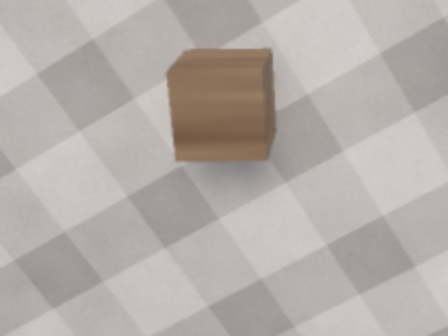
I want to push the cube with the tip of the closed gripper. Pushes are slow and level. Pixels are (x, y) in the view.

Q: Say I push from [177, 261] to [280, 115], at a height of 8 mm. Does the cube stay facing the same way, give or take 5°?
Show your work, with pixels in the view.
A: In the view, it goes mostly up.
The center of mass is at [224, 103].
The push's line passes right of the center of mass.
Pushing up, right of the center of mass, turns it counterclockwise.
Answer: No
